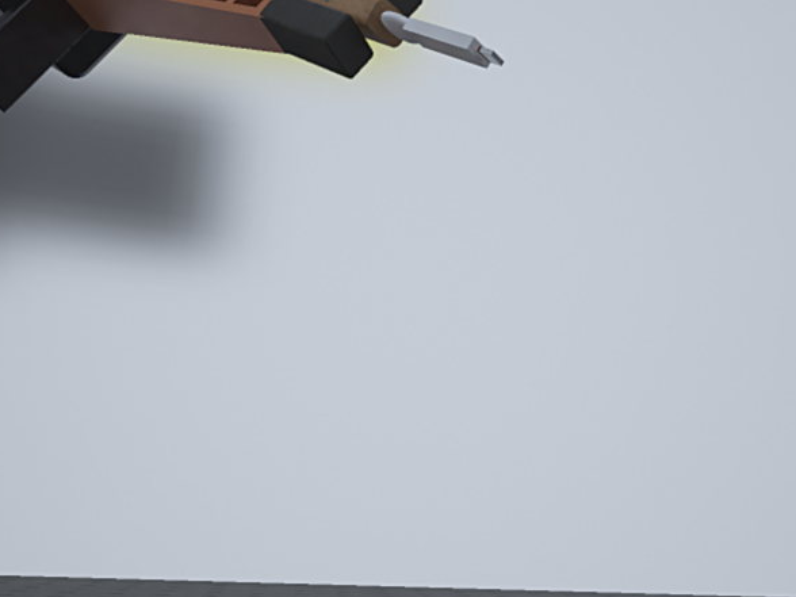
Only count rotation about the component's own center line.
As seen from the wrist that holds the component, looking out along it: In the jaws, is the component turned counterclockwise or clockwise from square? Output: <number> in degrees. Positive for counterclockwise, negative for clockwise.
-15

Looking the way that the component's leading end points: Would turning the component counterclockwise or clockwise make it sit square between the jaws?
Counterclockwise
